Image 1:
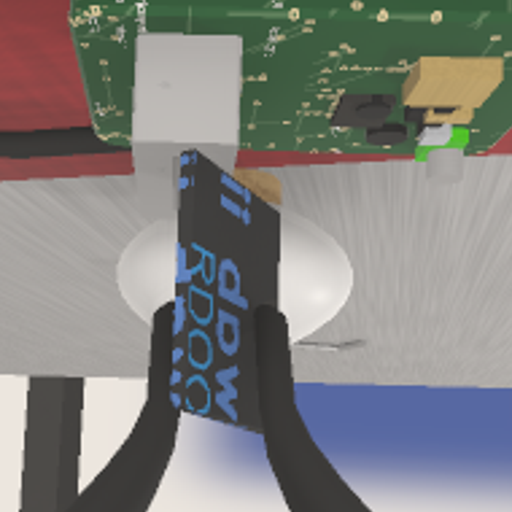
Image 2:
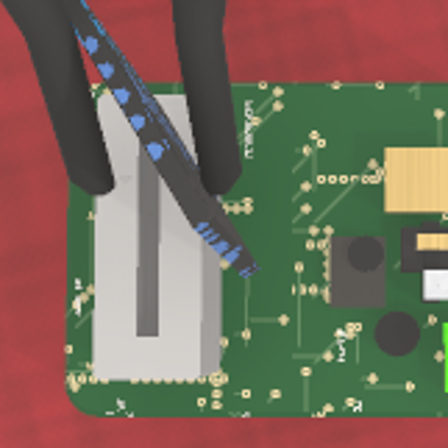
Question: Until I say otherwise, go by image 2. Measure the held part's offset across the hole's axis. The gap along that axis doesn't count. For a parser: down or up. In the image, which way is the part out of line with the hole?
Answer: up

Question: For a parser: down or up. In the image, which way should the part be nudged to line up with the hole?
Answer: down

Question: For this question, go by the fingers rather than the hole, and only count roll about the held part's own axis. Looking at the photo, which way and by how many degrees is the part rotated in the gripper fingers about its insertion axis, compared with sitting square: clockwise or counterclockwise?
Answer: counterclockwise, 31.8°

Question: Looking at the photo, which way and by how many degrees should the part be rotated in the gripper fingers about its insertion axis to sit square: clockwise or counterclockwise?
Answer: clockwise, 31.8°

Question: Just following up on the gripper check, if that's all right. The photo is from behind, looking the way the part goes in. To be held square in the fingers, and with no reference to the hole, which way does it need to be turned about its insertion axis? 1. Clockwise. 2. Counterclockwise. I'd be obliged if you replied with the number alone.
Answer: 1

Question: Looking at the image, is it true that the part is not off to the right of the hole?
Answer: No

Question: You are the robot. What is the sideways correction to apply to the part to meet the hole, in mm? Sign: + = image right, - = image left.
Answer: -7 mm

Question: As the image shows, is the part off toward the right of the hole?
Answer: Yes

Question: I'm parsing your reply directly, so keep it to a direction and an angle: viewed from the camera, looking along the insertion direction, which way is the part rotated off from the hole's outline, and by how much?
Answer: counterclockwise 31.8°

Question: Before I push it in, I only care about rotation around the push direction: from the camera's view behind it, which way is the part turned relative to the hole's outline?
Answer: Counterclockwise

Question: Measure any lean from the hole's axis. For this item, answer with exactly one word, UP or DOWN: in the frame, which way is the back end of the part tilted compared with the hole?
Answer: UP
